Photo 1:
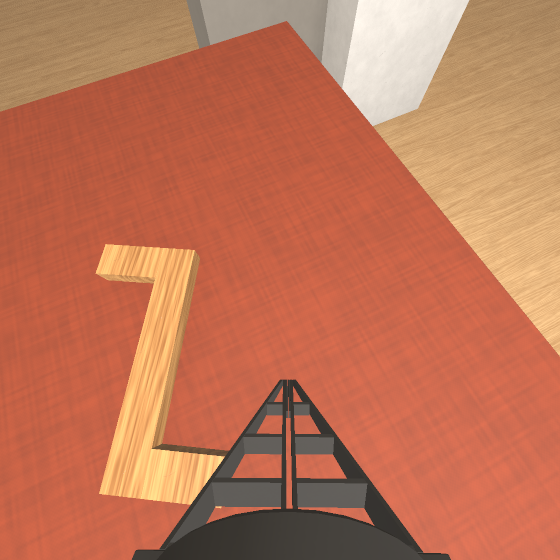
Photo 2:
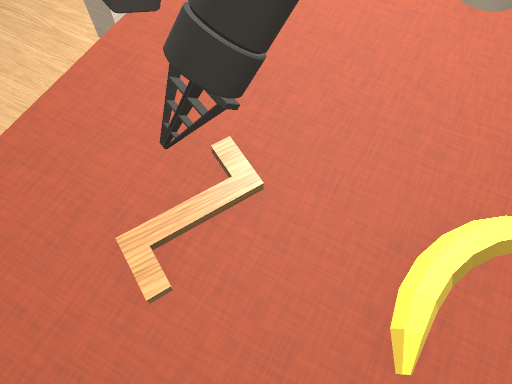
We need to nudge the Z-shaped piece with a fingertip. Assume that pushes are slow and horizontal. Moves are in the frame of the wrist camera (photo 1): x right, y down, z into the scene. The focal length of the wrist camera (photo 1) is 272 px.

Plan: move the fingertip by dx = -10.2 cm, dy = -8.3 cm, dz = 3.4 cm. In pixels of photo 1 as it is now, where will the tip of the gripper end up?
(135, 240)

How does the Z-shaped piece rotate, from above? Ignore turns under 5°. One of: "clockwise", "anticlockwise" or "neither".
anticlockwise
